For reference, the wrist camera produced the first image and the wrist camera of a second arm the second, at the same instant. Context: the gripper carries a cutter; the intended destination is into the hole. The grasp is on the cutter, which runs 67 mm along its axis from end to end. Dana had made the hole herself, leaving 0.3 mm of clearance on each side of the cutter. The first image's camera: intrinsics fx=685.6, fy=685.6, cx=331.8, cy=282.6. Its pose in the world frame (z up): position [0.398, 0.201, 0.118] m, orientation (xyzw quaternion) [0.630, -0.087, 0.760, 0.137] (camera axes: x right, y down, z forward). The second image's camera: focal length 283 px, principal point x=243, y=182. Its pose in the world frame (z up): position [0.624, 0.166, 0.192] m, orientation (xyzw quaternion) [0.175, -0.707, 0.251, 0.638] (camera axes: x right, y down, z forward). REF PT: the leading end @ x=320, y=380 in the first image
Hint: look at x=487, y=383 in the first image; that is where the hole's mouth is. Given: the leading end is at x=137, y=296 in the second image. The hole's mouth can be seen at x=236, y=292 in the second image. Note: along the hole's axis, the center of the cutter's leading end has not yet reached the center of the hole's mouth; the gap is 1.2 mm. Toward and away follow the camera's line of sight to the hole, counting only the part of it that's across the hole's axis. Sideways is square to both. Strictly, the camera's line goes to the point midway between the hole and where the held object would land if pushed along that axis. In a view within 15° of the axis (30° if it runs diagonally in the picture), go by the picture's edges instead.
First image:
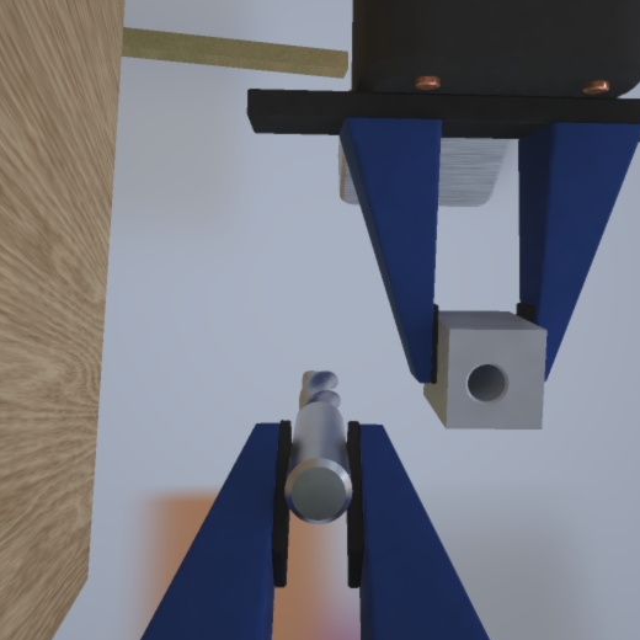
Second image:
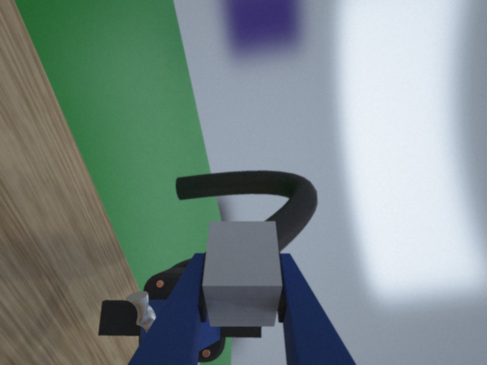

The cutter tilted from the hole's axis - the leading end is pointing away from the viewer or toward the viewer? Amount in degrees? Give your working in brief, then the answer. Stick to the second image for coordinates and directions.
Leading end at x=137, y=296
20 mm back along its center line: x=147, y=322
If it were straight, that would be at x=149, y=319
The difference has a component of 2.2 px toward the viewer
At about 2.42 px/mm, that's 2.2 / 2.42 = 0.9 mm
Its rear end leans asin(0.9 / 20) = 3° that way, so its leading end points away from the viewer
Answer: Away, 3°

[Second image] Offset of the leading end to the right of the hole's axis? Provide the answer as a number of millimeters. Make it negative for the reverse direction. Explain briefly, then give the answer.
Leading end at x=137, y=296, hole at x=236, y=292
Gap along the axis ≈ 1.2 mm
Pushed straight in, it lands at x=136, y=294
Its miss has a component of 98.1 px to the left
Scale that way ≈ 2.97 px/mm
Offset = 98.1 / 2.97 = 33.0 mm
Answer: -33.0

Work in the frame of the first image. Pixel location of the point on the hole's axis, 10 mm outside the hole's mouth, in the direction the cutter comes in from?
x=501, y=396

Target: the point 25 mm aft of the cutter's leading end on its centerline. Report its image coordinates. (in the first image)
x=319, y=407

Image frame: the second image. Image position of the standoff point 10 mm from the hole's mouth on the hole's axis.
x=237, y=304

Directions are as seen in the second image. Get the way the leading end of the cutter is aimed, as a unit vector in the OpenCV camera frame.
[0.04, -0.78, -0.63]

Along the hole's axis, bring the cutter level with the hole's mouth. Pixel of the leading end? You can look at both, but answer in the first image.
x=320, y=378
